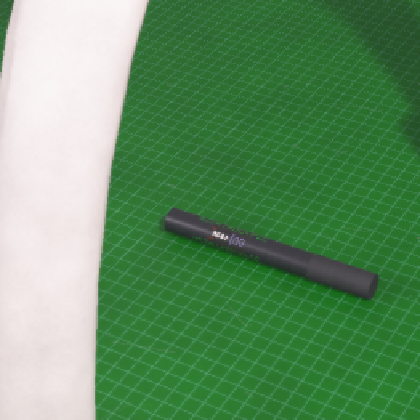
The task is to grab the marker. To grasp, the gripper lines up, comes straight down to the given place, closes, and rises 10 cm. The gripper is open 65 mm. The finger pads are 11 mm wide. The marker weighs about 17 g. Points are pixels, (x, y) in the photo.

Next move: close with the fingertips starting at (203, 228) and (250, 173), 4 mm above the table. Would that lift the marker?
No
